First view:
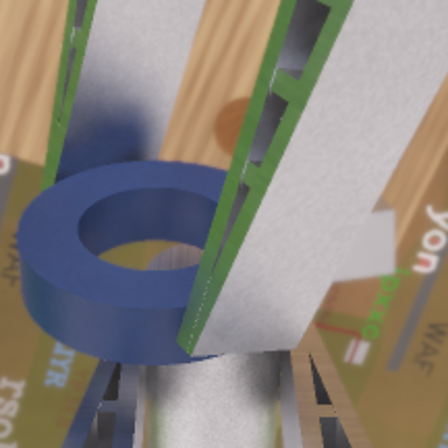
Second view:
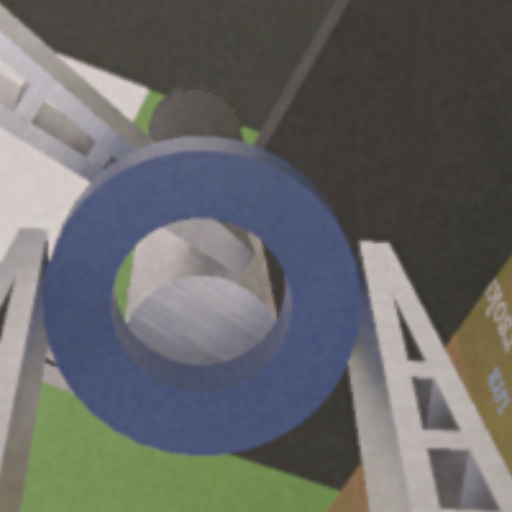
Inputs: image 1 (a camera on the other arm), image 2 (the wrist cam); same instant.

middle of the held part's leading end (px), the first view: [156, 281]
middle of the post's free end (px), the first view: [215, 277]
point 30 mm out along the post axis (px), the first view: [221, 95]
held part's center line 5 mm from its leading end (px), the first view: [155, 252]
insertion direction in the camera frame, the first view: [0.00, 0.84, 0.54]
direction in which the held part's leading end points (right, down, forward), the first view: [0.00, 0.84, 0.54]
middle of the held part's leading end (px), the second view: [200, 283]
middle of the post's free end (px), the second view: [201, 354]
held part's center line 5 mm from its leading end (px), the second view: [200, 295]
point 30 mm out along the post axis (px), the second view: [204, 448]
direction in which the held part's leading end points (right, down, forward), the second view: [0.03, -0.18, 0.98]
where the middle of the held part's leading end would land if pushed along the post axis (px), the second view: [200, 276]
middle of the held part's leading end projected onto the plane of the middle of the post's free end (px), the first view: [156, 299]
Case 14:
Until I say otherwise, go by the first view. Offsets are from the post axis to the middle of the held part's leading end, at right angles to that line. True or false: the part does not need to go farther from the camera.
False
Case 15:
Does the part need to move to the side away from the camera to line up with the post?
Yes
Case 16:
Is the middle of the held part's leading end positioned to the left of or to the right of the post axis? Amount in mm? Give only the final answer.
left, 8.7 mm
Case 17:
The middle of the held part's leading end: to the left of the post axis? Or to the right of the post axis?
left
